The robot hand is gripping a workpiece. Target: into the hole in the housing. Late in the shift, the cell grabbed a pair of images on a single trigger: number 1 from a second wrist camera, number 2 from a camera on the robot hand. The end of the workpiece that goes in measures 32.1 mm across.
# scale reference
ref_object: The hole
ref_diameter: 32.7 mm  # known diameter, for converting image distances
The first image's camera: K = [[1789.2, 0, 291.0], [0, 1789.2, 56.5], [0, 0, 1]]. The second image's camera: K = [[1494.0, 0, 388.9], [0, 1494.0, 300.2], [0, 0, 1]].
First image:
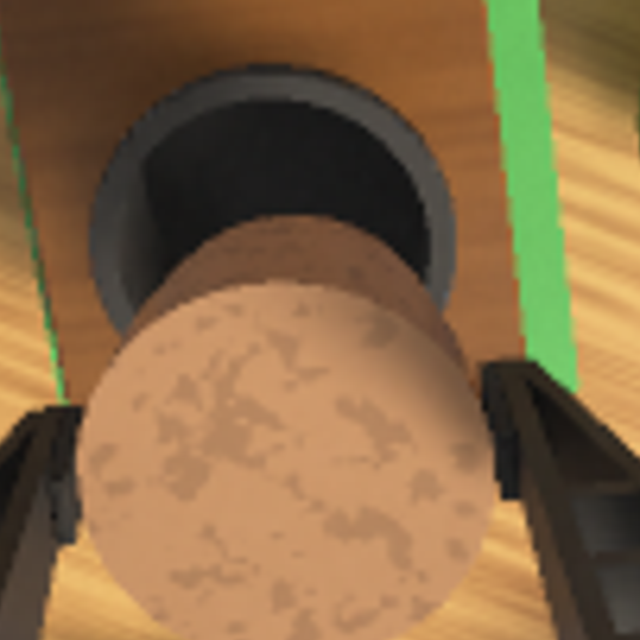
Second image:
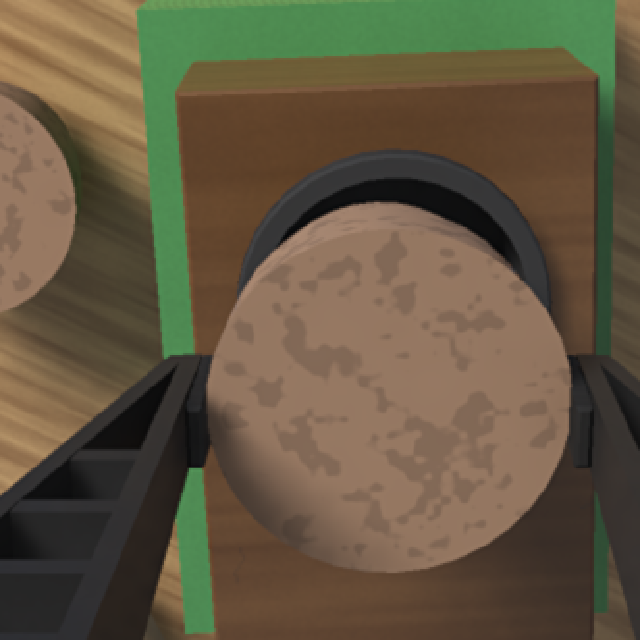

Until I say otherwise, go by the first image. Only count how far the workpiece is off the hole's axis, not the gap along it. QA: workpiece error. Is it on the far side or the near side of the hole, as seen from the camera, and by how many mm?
Far side, 3.2 mm
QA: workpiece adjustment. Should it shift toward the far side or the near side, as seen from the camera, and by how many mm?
Near side, 3.2 mm
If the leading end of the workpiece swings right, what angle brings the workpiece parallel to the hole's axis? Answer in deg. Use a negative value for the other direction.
0
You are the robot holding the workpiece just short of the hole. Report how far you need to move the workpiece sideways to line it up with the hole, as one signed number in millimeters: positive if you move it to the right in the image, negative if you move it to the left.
-3.3 mm
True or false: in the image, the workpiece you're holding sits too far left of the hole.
False
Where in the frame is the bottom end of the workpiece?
(295, 353)
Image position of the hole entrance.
(272, 249)
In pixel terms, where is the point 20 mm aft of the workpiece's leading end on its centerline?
(287, 452)
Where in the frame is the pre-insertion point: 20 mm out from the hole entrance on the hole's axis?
(262, 327)
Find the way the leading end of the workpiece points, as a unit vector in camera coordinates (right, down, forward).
[0.04, -0.25, 0.97]
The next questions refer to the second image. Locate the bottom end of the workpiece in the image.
(379, 325)
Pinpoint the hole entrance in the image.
(395, 310)
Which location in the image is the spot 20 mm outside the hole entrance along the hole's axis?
(404, 364)
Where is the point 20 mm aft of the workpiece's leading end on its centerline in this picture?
(387, 389)
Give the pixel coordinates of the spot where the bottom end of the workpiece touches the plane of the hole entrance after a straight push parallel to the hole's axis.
(373, 280)
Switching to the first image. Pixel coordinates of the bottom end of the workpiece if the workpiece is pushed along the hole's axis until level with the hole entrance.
(301, 281)
